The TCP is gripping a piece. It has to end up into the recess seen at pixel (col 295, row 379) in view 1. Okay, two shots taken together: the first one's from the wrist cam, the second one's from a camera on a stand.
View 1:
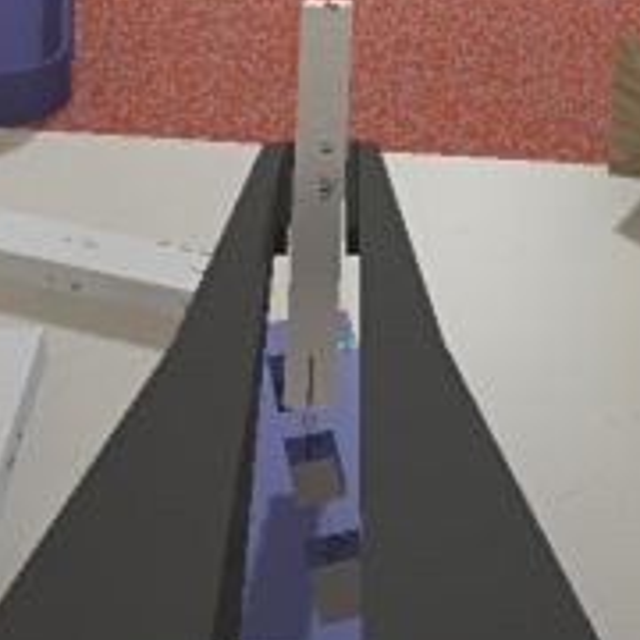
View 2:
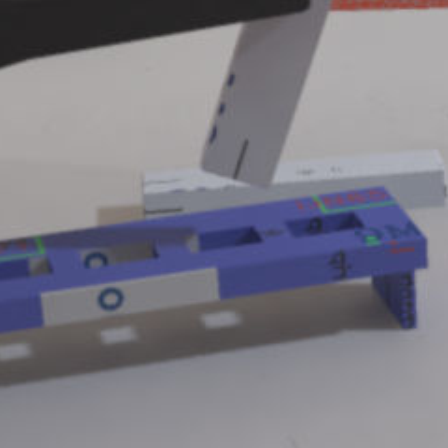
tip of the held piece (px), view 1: [310, 391]
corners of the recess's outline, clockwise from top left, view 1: [266, 356], [312, 348], [326, 403], [277, 412]
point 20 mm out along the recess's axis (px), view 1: [293, 302]
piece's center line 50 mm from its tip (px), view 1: [322, 130]
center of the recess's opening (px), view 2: [324, 224]
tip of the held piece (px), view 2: [234, 172]
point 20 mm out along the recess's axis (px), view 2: [319, 137]
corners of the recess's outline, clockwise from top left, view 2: [283, 221], [353, 211], [365, 227], [294, 237]
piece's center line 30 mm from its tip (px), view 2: [276, 44]
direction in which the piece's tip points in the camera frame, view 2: [-0.31, 0.87, 0.38]
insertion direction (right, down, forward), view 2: [0.05, 0.93, 0.37]
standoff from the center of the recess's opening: 15 mm
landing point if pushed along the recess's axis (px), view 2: [239, 236]
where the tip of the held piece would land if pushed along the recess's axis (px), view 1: [311, 451]
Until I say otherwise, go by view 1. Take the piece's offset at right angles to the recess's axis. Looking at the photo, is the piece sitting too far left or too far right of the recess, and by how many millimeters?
Too far right, 3 mm
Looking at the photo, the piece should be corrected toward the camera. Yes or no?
No
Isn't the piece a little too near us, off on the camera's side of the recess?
Yes
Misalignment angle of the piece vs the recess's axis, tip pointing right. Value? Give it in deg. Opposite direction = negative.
-4.1
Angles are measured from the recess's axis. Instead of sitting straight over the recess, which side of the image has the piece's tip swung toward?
Left
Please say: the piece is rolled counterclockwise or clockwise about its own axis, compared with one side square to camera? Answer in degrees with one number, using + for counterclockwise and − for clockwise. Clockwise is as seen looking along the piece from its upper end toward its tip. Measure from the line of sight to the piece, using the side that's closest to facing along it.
-0.9
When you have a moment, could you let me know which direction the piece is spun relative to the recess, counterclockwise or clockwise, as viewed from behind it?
Clockwise
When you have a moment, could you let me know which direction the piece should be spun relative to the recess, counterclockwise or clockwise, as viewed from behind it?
Counterclockwise
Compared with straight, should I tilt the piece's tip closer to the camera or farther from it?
Farther from the camera.
